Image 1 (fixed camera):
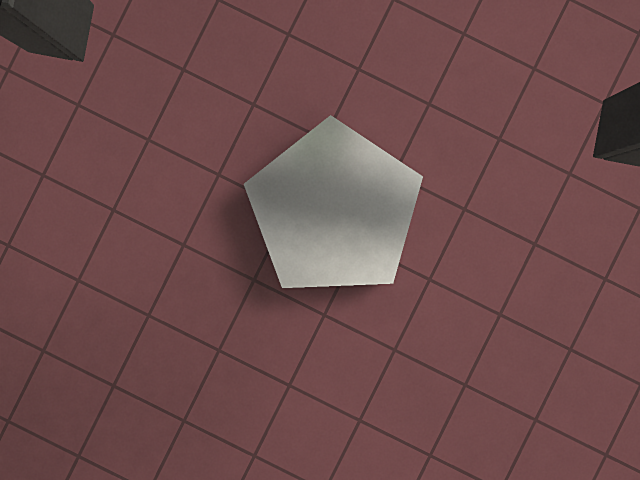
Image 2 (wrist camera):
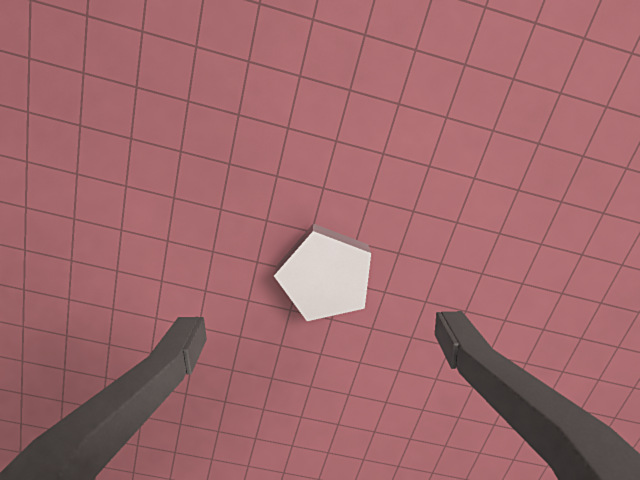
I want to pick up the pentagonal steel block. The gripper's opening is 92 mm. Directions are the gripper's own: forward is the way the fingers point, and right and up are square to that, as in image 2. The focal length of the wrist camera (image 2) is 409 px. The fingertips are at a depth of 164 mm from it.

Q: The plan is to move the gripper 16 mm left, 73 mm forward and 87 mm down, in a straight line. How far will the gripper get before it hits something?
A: All the way

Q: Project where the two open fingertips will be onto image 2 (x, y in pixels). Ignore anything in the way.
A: (225, 385) and (368, 382)

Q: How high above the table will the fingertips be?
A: 23 mm

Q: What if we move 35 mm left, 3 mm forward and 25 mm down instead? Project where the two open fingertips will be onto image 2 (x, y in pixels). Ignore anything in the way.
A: (133, 377) and (347, 372)

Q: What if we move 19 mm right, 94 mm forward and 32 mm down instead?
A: (277, 291) and (419, 288)
